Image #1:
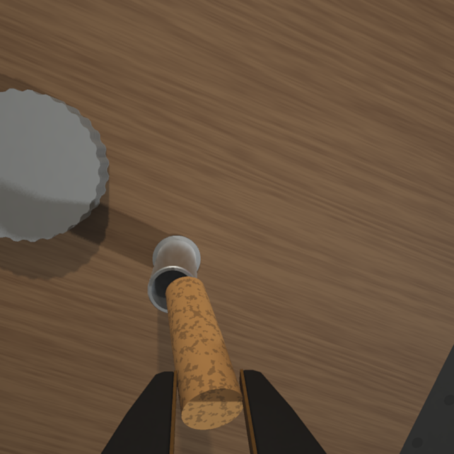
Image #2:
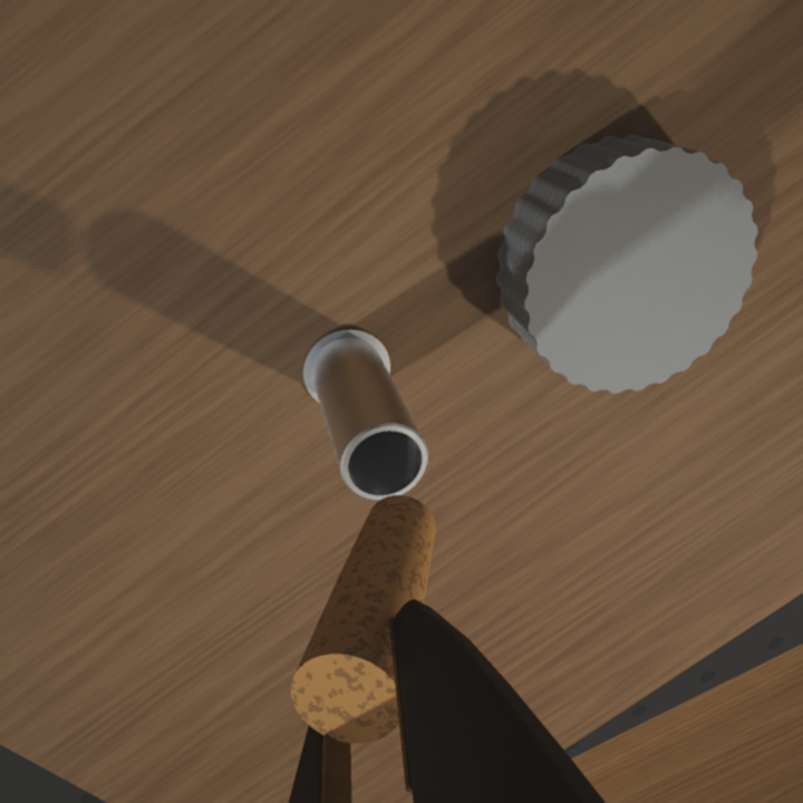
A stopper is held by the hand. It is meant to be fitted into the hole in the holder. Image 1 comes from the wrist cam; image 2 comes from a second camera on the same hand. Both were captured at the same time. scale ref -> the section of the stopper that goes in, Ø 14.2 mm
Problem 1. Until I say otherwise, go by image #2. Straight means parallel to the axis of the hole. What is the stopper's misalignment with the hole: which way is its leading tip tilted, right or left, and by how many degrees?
Right, 21 degrees
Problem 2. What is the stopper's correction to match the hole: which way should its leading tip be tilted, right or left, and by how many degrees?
Left, 21 degrees
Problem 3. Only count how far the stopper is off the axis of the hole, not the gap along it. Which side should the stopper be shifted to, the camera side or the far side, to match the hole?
The camera side, 5.5 mm.
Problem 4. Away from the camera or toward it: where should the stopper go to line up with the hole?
Toward it
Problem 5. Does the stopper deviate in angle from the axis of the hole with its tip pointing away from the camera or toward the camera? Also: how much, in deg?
away, 12°
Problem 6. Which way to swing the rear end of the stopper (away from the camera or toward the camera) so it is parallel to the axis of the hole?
away
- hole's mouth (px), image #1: [172, 290]
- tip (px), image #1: [185, 292]
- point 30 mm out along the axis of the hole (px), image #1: [168, 325]
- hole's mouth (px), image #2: [385, 463]
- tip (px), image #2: [401, 525]
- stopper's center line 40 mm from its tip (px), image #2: [350, 686]
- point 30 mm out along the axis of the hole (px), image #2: [426, 562]
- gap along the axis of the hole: 12.2 mm
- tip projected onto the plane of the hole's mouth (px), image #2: [387, 488]
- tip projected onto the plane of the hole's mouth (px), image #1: [185, 280]
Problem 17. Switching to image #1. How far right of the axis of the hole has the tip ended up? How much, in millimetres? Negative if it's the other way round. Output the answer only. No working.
4.2
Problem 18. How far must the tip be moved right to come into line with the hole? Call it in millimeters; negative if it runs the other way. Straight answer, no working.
-4.2
